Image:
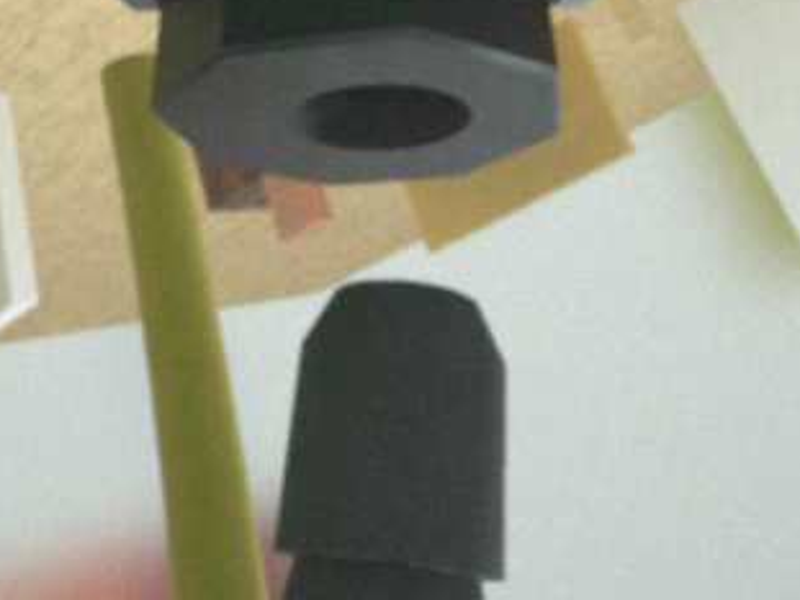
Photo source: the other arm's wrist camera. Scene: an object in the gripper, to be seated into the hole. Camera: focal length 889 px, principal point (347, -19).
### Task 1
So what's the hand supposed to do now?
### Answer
Tilt the object's tail end 7 deg right and 6 deg away from the camera, pivoting on its leading end. Shift the object 2.5 mm left and 1.4 mm toward the camera. Then slide it straight in.
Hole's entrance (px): (380, 120)
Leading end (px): (406, 302)
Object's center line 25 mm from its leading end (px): (388, 542)
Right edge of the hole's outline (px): (471, 117)
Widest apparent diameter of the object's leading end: 147 px
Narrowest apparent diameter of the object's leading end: 42 px
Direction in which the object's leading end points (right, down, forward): [0.11, -0.81, 0.58]
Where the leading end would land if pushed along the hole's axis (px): (398, 123)
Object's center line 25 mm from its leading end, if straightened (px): (416, 544)
